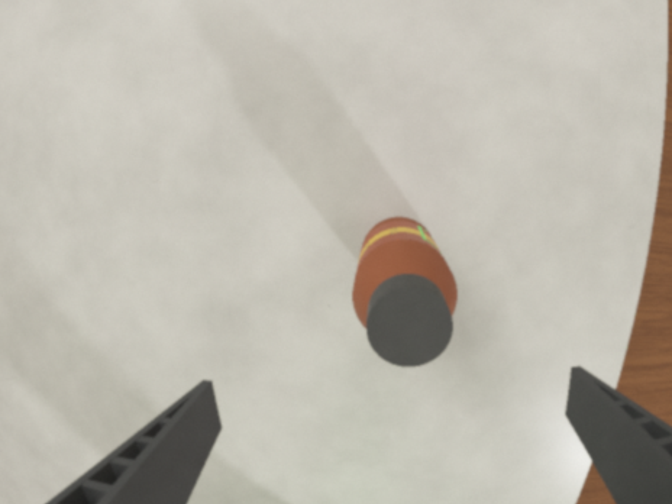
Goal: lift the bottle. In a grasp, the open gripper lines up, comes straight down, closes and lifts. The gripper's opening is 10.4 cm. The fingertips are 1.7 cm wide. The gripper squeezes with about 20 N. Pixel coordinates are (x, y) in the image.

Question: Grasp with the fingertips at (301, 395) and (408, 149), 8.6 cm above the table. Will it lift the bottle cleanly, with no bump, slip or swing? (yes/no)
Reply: no
